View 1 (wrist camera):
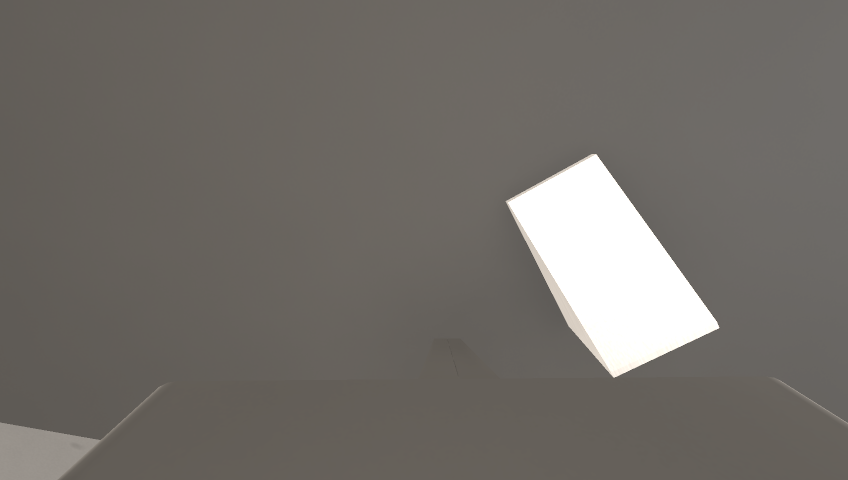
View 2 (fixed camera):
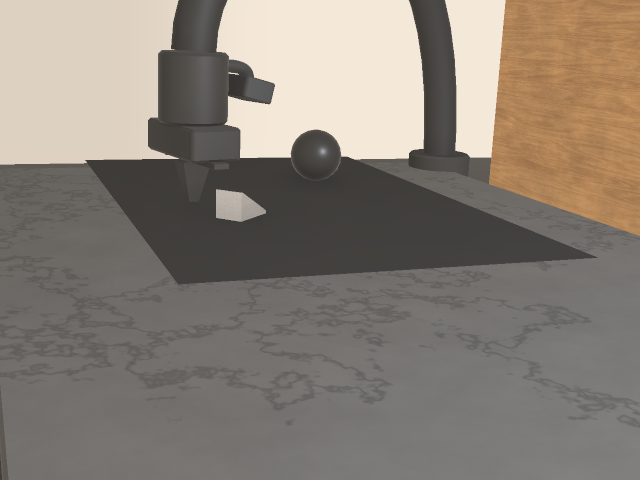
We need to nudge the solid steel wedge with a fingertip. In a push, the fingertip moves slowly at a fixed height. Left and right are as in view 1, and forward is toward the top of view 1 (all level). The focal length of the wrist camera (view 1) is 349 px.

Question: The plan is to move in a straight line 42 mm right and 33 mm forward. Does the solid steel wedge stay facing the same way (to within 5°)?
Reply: No.
